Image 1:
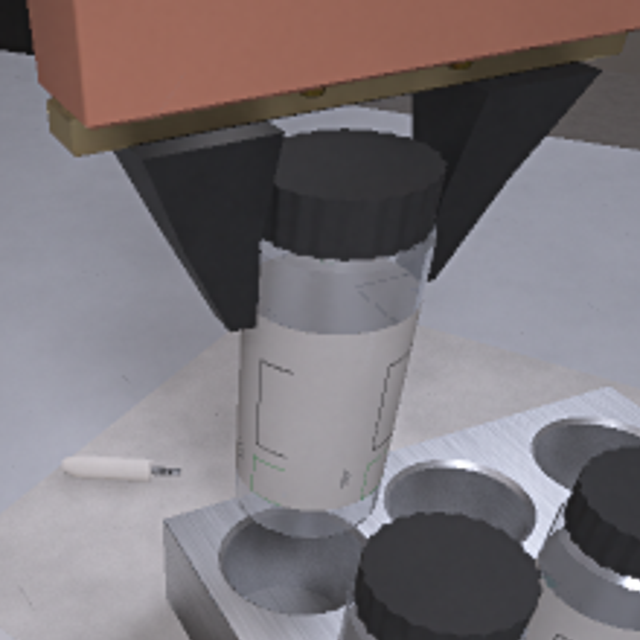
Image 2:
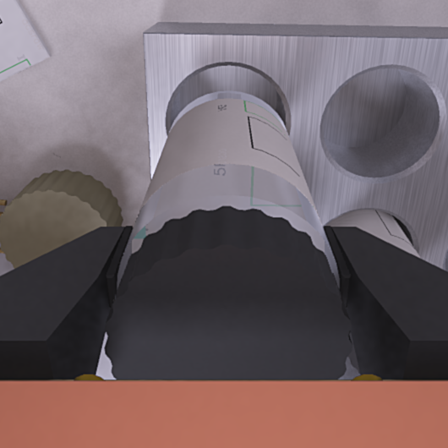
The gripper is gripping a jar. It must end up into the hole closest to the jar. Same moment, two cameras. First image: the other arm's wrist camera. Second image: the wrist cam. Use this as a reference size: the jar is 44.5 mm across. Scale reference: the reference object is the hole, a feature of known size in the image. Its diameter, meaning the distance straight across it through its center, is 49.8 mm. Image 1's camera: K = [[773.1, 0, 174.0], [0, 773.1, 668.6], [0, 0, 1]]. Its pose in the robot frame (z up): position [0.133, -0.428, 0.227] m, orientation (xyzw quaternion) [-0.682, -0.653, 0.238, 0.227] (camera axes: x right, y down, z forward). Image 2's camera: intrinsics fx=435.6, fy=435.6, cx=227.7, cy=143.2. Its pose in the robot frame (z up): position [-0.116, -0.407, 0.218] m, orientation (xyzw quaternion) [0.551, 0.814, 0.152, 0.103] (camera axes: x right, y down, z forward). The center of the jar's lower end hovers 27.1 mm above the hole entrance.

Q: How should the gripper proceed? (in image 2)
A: It's lined up and straight, so slide it straight in.

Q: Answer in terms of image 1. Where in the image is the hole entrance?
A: (296, 557)

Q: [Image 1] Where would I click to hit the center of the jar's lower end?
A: (305, 494)

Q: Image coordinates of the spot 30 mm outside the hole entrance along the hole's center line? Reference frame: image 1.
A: (305, 487)

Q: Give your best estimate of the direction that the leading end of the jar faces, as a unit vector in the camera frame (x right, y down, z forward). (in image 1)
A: [0.03, 0.62, 0.78]

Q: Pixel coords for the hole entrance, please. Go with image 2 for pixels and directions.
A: (228, 124)

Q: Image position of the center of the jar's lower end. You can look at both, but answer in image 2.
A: (228, 148)

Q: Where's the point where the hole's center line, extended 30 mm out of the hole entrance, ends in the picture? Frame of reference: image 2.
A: (228, 151)

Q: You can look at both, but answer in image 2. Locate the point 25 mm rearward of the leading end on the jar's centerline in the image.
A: (228, 177)

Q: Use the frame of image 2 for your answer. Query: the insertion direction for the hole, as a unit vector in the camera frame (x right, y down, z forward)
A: [0.00, -0.36, 0.93]

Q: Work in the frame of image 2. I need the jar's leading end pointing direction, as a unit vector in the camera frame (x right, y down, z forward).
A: [0.00, -0.36, 0.93]

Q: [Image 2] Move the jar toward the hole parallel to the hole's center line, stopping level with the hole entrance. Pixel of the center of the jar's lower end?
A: (228, 124)

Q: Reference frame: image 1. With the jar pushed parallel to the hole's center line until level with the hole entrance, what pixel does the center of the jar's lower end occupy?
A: (296, 557)
